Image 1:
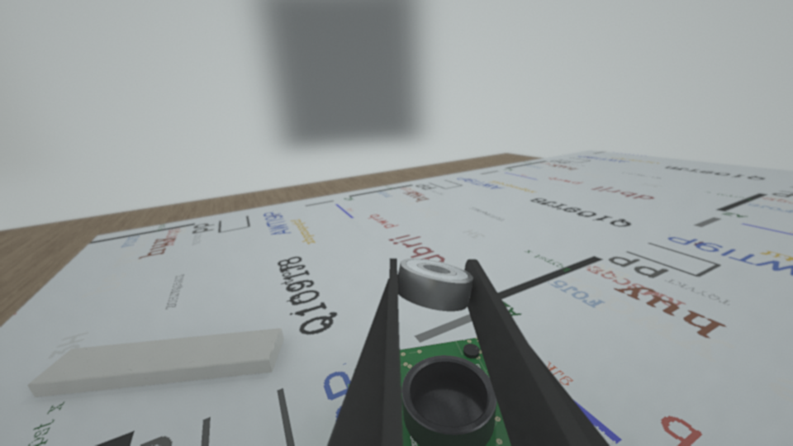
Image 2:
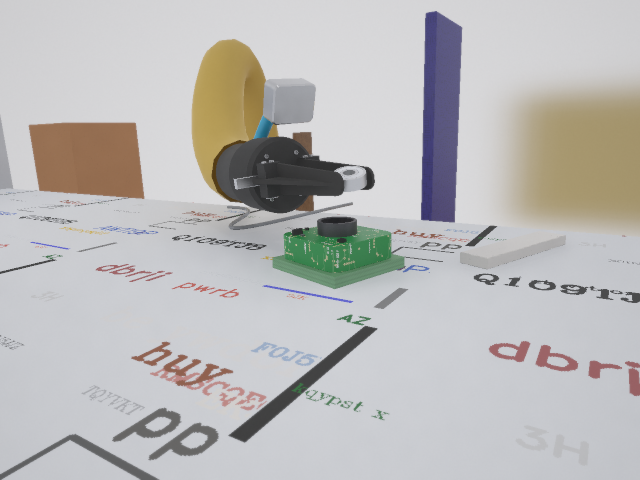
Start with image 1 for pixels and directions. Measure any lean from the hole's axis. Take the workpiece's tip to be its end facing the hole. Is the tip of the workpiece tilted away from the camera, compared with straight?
No
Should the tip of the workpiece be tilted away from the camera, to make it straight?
Yes
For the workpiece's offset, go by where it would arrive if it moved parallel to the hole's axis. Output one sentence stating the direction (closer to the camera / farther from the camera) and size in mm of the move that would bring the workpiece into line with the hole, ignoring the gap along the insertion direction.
Move it 13 mm closer to the camera.
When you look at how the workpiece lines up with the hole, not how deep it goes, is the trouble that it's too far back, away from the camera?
Yes
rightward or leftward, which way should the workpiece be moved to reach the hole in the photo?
rightward
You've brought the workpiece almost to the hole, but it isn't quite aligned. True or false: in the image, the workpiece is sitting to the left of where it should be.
True
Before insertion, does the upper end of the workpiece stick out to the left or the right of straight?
right
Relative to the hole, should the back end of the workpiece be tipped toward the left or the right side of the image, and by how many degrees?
Toward the left side, 12 degrees
